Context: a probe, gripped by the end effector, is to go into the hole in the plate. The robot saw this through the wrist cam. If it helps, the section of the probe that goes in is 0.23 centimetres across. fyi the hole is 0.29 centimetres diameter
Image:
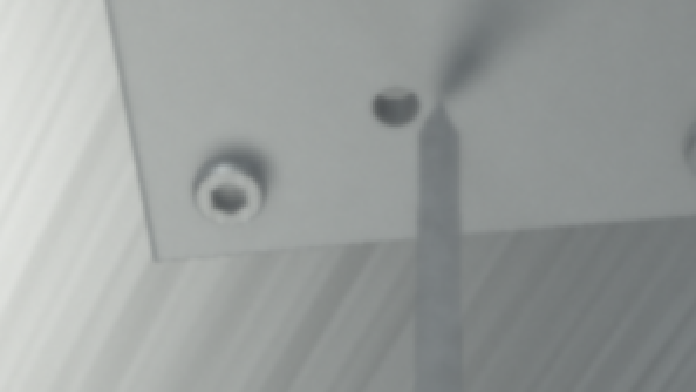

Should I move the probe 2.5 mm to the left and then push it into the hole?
Not yet. Swing the probe's back end 3° to the right, pivoting on its leading end. Then make that move, and push it straight in.
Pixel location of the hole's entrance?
(396, 106)
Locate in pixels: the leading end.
(438, 103)
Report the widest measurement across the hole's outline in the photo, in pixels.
48 px
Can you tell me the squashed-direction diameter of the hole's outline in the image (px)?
40 px
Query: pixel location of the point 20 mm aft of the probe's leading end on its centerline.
(438, 319)
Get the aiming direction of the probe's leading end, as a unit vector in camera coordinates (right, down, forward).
[0.02, -0.63, 0.78]
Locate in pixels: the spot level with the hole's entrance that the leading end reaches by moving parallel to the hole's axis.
(438, 101)
